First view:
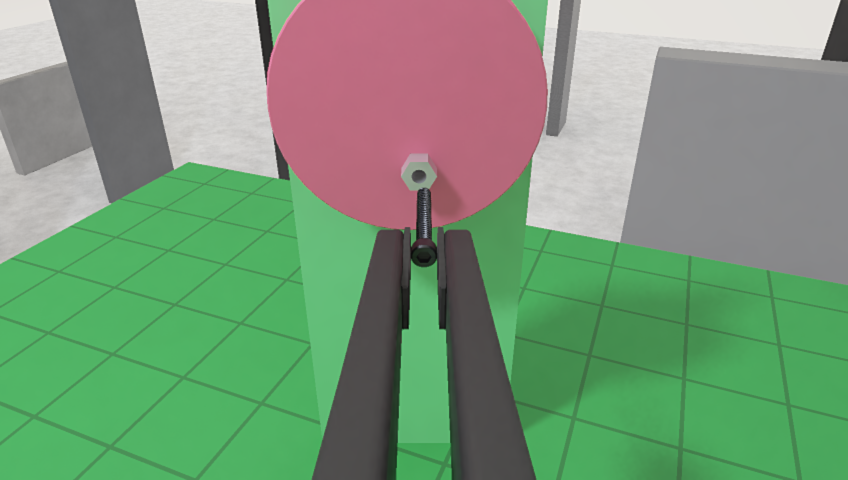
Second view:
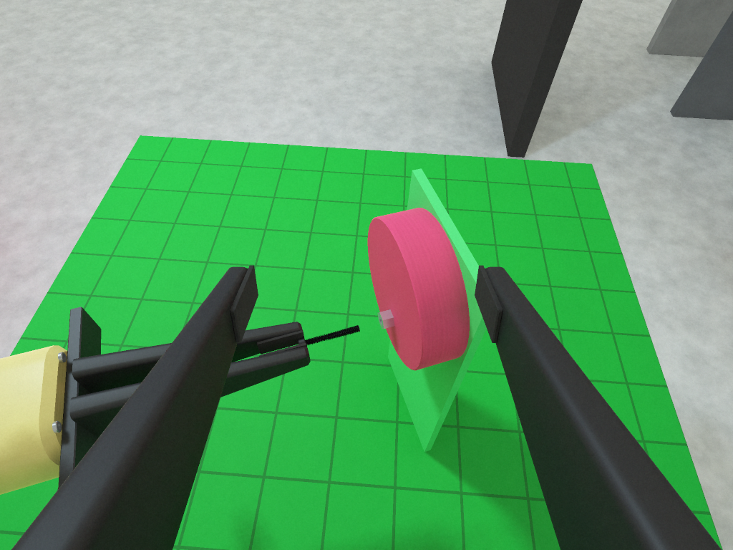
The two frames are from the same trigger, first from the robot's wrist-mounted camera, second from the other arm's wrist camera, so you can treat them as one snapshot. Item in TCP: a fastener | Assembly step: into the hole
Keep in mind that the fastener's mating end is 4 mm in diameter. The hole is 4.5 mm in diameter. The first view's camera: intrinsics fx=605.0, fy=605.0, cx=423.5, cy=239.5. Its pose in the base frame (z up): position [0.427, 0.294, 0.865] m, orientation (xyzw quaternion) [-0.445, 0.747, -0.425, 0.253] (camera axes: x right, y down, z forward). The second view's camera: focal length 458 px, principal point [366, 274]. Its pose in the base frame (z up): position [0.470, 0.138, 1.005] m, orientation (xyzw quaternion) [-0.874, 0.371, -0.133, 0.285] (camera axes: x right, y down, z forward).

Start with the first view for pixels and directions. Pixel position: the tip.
[423, 193]
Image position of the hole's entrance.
[419, 176]
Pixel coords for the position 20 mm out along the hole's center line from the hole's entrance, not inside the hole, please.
[418, 208]
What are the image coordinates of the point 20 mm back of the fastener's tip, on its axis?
[423, 229]
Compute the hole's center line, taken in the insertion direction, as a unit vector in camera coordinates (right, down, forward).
[0.00, -0.51, 0.86]
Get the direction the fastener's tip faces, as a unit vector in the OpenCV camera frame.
[0.00, -0.51, 0.86]
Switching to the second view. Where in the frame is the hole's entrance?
[380, 320]
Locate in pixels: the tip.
[359, 328]
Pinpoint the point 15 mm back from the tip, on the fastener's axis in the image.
[332, 335]
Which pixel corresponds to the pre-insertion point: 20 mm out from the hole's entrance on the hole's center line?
[345, 330]
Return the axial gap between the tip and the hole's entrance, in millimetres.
13
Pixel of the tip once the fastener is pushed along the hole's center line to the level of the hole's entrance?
[381, 322]
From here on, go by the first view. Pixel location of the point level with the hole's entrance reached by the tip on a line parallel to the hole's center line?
[423, 174]
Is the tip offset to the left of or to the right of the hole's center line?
Right
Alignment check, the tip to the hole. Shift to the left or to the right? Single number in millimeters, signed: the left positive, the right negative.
1
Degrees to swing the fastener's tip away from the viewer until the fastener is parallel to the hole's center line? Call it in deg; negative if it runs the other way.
0.0
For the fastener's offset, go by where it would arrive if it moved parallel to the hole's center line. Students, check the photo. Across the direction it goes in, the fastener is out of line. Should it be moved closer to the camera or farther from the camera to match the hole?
Farther
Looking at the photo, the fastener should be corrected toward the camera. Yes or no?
No
